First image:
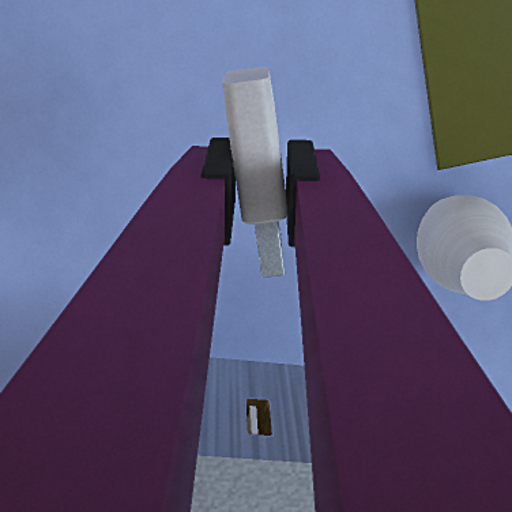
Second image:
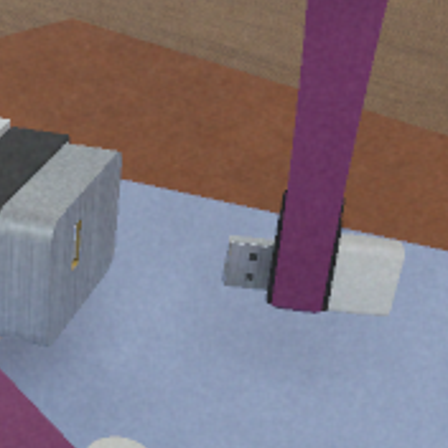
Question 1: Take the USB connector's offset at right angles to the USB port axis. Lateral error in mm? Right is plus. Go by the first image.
-2.5 mm

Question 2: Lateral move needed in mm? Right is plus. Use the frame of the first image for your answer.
2.5 mm

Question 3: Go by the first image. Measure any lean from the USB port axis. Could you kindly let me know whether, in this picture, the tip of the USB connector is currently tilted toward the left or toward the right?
The tip is tilted toward the right.

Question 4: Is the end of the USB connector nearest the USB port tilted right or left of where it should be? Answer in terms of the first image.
right

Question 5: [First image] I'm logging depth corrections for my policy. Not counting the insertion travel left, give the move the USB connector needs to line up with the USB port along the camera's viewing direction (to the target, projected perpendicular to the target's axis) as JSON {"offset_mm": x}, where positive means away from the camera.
{"offset_mm": 2.3}

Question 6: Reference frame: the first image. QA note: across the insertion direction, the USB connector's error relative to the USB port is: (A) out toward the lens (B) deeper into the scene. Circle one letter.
A

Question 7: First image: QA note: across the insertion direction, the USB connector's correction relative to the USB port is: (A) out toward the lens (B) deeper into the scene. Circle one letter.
B
